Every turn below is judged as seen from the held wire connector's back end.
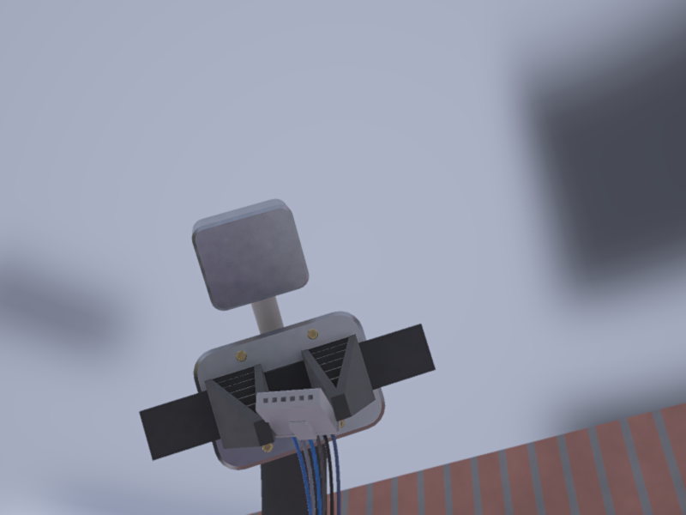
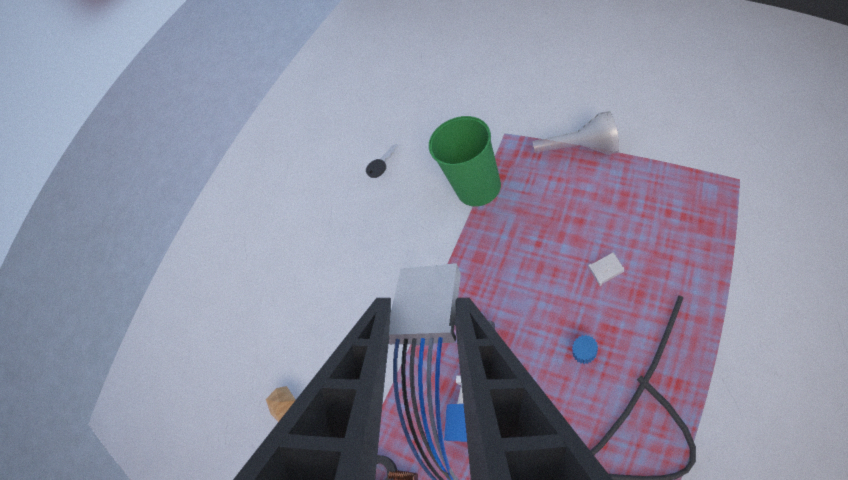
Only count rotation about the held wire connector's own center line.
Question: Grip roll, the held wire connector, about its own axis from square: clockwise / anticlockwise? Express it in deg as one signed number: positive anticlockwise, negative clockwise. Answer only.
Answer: 18
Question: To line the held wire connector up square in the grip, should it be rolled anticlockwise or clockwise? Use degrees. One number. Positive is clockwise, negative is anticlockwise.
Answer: 18
